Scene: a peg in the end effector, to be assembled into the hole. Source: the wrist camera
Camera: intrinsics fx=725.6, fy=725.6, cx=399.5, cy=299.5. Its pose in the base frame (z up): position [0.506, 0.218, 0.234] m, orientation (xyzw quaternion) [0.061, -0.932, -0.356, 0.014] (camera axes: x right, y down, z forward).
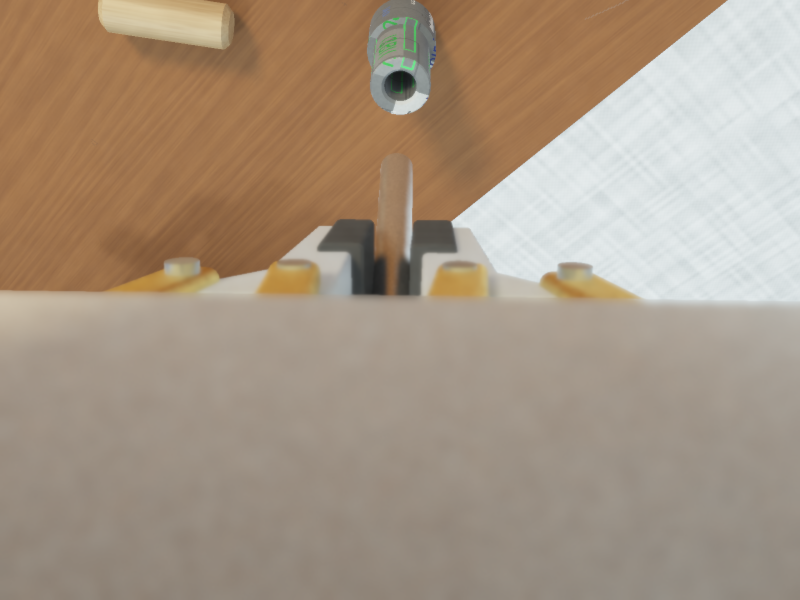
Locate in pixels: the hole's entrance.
(400, 87)

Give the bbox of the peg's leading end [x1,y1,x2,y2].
[383, 154, 410, 177]

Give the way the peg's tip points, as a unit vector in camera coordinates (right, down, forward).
[0.02, -0.67, 0.75]

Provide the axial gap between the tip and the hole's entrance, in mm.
42.1 mm

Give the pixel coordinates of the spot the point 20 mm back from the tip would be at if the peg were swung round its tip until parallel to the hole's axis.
(394, 213)

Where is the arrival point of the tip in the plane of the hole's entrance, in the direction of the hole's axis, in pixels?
(399, 87)

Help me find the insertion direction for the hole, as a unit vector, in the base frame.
[0.00, 0.00, -1.00]

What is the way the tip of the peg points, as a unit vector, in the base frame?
[0.00, 0.00, -1.00]

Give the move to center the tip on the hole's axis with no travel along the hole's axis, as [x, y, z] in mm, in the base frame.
[-0.2, 0.0, 0.0]

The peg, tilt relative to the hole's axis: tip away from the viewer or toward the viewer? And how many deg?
0°
